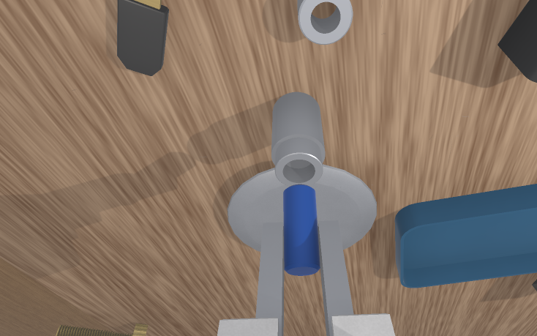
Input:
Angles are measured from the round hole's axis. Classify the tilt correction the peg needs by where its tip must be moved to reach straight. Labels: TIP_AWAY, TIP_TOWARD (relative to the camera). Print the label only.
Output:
TIP_AWAY
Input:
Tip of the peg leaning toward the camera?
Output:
Yes
